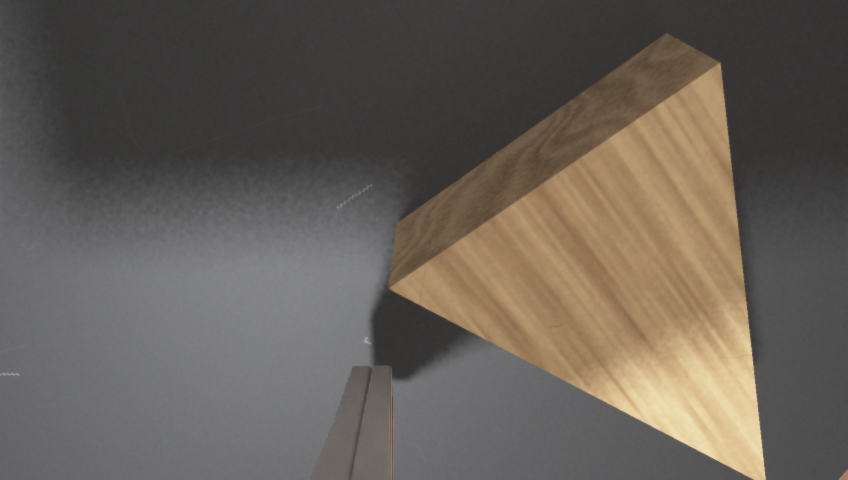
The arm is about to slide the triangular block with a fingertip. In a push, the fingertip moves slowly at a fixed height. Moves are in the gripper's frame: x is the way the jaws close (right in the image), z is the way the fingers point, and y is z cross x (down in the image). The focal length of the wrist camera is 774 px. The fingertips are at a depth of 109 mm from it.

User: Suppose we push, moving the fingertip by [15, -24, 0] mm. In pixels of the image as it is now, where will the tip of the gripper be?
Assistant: [482, 238]

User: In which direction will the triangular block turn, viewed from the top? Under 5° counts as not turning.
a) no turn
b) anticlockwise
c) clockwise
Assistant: c

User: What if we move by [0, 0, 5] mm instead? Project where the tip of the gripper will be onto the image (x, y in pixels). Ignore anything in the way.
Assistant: [377, 373]

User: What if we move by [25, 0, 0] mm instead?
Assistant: [552, 392]
